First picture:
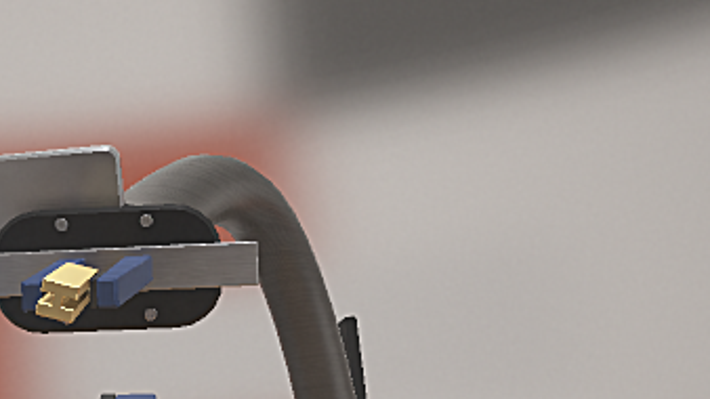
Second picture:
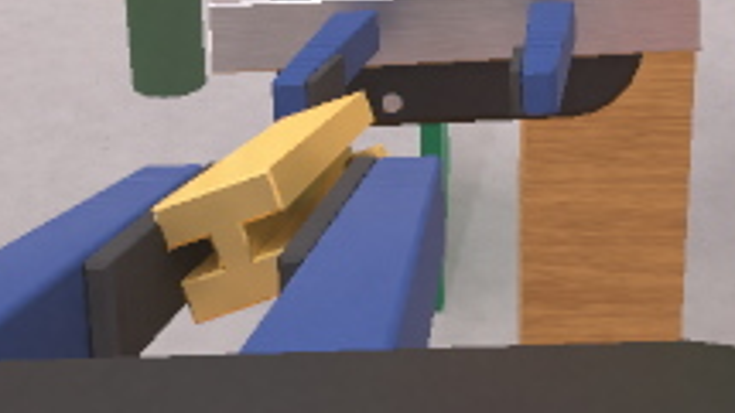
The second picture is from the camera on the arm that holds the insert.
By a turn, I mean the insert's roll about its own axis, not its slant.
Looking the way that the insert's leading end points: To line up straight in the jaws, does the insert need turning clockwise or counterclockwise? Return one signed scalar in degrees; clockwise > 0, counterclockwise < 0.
+17
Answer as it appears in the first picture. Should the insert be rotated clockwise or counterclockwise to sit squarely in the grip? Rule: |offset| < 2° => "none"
counterclockwise
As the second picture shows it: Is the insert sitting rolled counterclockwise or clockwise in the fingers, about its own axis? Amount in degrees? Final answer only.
17° counterclockwise
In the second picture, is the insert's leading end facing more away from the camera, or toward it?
away
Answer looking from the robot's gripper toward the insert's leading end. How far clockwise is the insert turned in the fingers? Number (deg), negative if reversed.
-17
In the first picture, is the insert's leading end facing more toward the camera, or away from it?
toward
